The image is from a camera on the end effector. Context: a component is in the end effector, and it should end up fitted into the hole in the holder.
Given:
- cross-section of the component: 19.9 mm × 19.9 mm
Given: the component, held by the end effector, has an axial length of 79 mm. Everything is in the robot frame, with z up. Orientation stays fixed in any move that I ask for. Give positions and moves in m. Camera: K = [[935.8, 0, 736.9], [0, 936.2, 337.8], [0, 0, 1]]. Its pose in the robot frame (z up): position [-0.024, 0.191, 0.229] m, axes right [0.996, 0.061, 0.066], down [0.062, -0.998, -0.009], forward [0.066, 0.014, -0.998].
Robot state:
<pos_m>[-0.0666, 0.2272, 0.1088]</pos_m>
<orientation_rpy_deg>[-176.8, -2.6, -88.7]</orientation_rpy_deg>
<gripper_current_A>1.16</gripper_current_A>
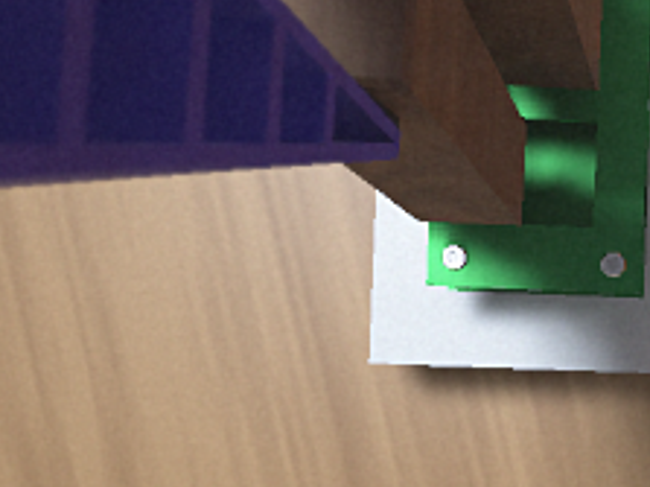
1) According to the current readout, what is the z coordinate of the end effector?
0.1088
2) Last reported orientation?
[-176.8, -2.6, -88.7]
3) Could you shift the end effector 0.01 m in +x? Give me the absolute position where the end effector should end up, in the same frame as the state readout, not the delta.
[-0.0566, 0.2272, 0.1088]
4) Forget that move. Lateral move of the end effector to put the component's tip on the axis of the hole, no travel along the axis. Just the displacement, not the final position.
[0.0130, 0.0016, 0.0000]
